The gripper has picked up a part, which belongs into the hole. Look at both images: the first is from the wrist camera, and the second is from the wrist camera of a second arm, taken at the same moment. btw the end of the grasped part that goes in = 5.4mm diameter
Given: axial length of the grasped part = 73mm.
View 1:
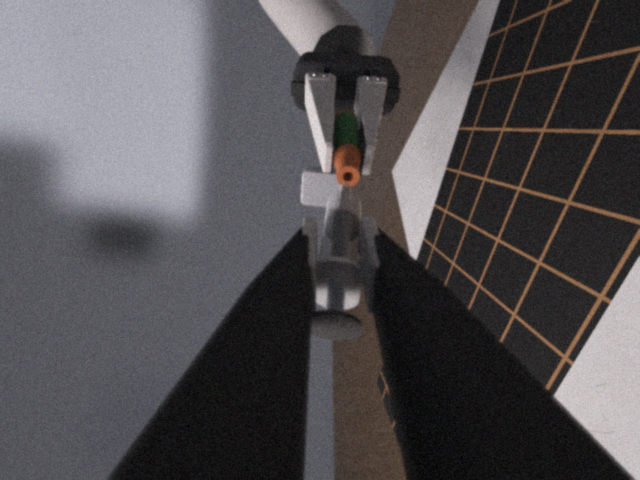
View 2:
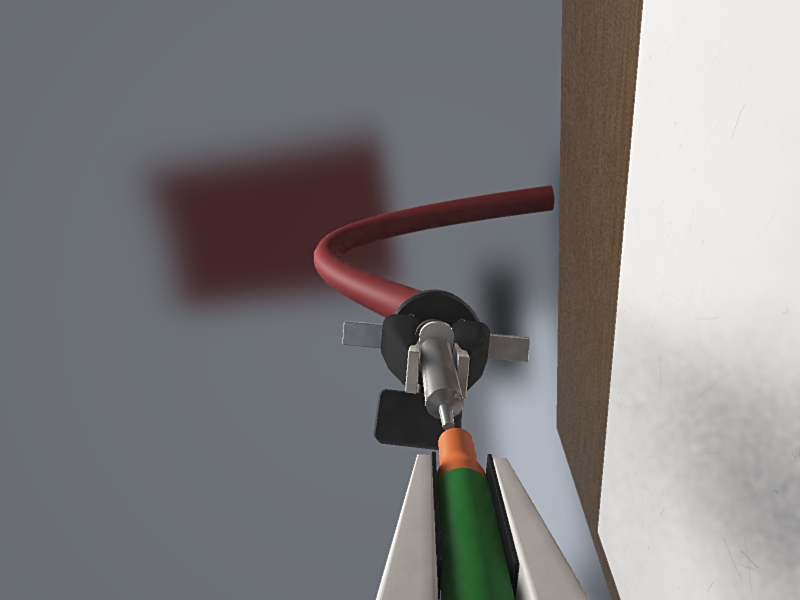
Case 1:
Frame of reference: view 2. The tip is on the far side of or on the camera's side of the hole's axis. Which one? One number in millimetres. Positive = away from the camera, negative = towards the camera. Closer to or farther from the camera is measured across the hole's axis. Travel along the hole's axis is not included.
2
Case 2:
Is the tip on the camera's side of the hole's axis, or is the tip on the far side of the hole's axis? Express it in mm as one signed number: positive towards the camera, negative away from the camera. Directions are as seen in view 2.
-2
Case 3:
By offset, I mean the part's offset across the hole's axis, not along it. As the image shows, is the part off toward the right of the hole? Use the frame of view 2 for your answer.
No
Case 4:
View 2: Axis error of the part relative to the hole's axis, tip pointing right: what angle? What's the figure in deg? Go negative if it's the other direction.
2
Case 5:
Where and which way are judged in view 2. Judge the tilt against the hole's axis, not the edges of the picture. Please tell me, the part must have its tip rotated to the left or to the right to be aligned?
To the left.
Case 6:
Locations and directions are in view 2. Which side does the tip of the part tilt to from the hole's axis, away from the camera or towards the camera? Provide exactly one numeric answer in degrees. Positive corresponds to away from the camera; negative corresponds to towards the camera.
7
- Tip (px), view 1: (345, 185)
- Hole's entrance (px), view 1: (348, 176)
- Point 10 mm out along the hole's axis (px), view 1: (348, 187)
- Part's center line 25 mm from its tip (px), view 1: (342, 222)
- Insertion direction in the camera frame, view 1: [0.05, -0.67, 0.74]
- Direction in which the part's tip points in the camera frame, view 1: [0.11, -0.74, 0.66]
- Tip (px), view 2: (448, 427)
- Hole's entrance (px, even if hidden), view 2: (455, 442)
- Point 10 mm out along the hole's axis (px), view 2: (453, 425)
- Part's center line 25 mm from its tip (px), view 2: (441, 387)
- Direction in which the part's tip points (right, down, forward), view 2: [0.01, 0.39, -0.92]
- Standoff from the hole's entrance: 12 mm
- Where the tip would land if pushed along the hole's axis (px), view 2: (451, 447)
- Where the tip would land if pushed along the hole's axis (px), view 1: (345, 173)
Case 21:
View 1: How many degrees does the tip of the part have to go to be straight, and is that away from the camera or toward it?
6°, away from the camera
